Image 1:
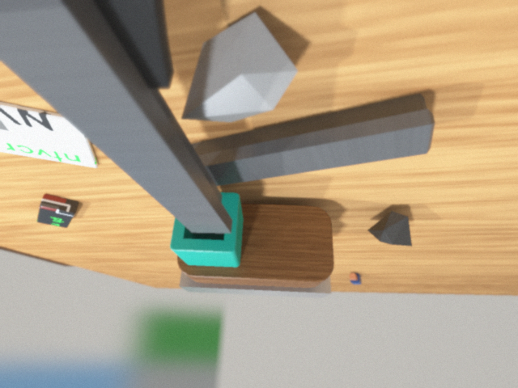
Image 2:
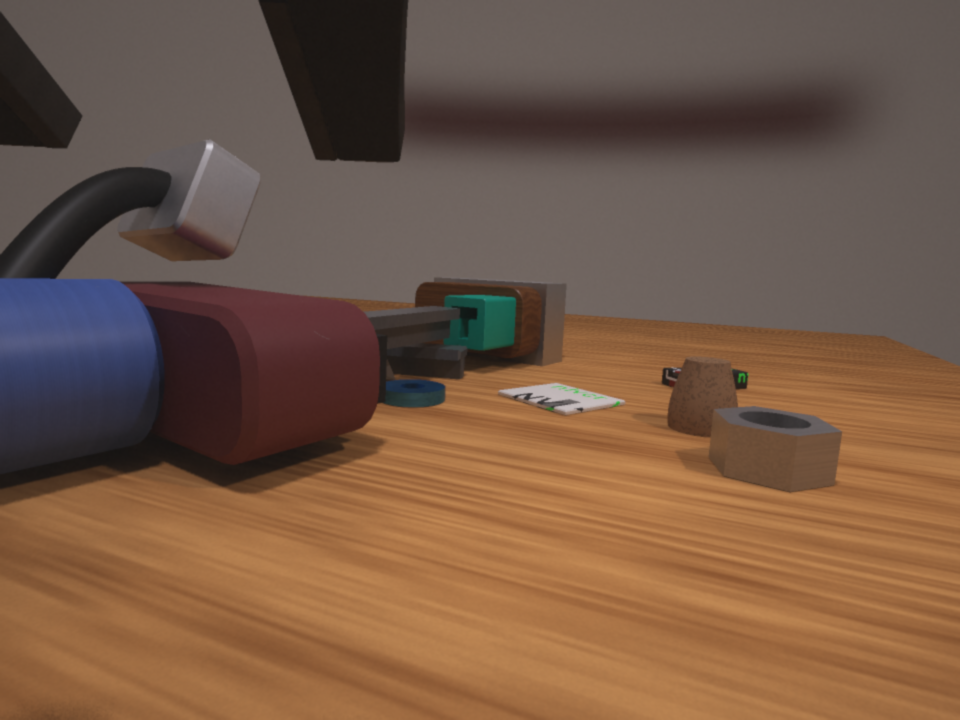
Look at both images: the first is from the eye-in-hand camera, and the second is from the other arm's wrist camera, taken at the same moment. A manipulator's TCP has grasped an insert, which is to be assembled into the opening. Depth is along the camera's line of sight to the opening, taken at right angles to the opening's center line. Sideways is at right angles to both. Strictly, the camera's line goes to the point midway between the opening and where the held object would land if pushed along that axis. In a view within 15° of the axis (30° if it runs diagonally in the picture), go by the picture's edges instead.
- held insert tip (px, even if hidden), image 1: (214, 214)
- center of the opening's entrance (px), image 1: (205, 220)
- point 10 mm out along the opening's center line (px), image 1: (202, 212)
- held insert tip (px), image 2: (447, 322)
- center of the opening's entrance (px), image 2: (463, 322)
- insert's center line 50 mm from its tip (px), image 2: (395, 329)
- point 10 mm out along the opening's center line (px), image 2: (453, 323)
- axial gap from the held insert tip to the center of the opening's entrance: 8.6 mm
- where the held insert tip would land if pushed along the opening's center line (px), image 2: (456, 321)
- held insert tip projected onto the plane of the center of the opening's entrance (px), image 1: (217, 221)

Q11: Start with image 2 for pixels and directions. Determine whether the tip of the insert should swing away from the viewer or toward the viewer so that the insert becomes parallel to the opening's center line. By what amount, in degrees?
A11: toward, 7°

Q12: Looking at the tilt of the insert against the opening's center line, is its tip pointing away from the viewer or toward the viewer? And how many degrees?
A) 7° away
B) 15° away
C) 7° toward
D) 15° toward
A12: A

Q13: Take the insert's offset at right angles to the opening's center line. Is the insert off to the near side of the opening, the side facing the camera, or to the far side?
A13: far

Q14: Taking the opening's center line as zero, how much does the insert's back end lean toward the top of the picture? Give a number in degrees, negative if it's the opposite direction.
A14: -1

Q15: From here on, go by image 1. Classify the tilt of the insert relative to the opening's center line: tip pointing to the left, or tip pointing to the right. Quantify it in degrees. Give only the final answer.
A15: right, 7°
